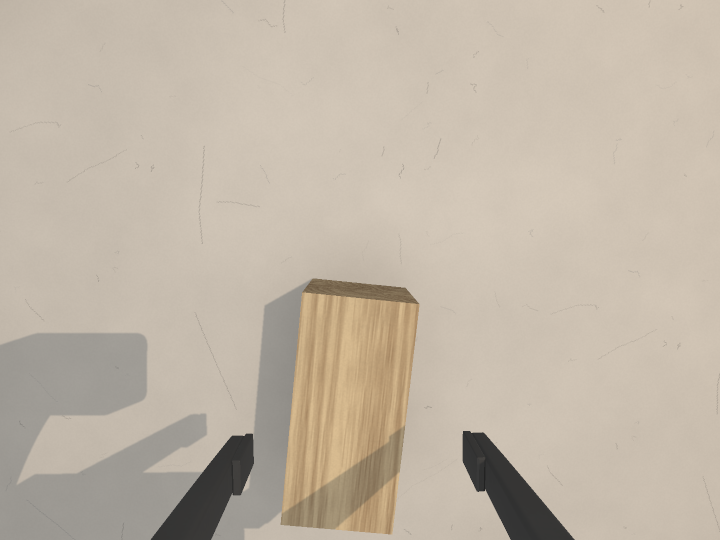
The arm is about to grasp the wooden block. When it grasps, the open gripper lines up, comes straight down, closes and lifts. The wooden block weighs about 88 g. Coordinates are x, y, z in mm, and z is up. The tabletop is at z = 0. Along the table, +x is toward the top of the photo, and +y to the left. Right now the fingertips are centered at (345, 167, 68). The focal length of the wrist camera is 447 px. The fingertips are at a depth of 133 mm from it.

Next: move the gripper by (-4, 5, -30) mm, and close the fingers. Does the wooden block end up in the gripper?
Yes.
